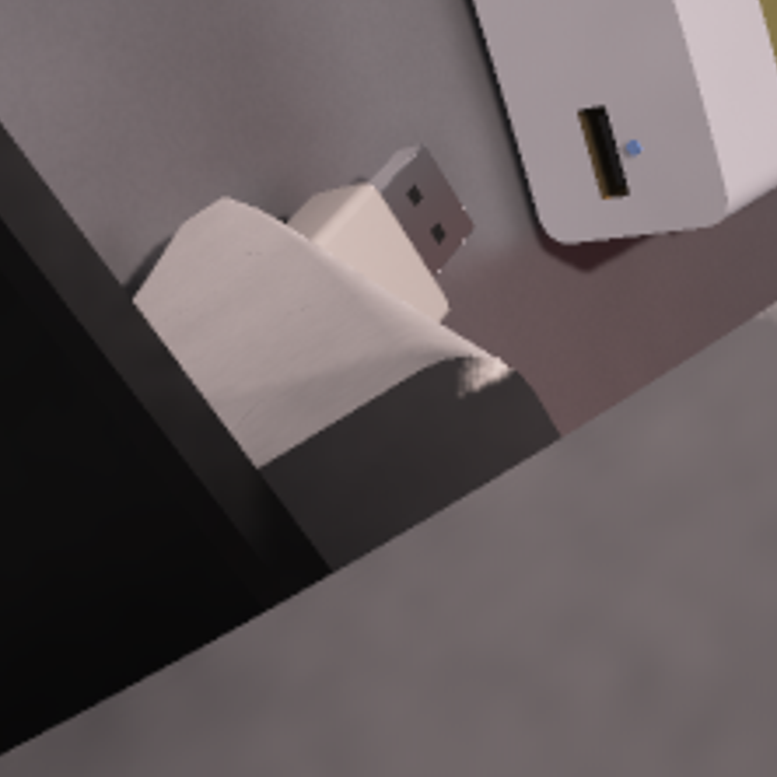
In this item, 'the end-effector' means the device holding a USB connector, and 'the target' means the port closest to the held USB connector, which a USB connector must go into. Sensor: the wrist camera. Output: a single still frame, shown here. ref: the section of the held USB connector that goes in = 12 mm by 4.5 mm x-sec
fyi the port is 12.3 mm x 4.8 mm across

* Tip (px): (437, 188)
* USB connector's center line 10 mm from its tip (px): (392, 239)
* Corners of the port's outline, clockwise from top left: (576, 110), (604, 104), (630, 195), (601, 200)
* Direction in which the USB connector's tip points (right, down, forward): [0.62, -0.64, 0.45]
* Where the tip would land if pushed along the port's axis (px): (581, 126)
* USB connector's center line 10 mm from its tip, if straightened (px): (379, 213)

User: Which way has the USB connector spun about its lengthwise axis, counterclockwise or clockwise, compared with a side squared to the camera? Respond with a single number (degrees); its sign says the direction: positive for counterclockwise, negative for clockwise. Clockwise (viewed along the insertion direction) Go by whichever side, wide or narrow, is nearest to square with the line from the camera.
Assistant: -25.6

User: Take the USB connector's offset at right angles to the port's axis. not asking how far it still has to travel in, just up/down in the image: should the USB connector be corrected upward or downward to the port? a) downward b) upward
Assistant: a

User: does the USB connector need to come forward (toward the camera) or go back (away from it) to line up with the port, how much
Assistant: forward, 1.5 mm

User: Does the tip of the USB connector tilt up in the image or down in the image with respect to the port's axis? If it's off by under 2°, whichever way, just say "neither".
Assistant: Up
